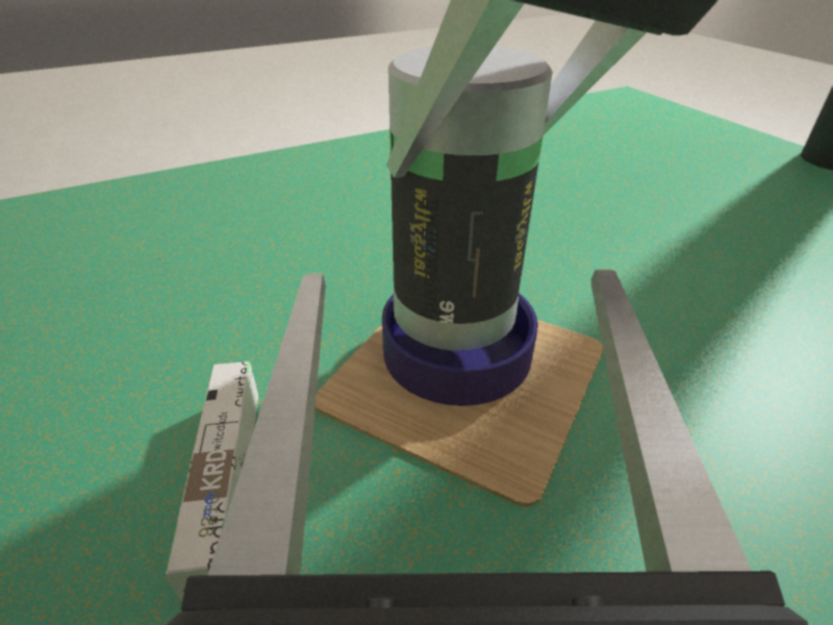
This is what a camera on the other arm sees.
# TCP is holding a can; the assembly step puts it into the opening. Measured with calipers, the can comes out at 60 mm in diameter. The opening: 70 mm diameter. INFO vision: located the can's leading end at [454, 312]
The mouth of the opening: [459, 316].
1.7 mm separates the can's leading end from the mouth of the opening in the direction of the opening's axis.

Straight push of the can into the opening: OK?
Yes. It's lined up and straight, so slide it straight in.
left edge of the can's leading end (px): [398, 309]
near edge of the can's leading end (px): [451, 350]
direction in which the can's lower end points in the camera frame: [-0.01, 0.79, 0.62]
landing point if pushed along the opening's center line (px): [454, 315]
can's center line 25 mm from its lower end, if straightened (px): [456, 271]
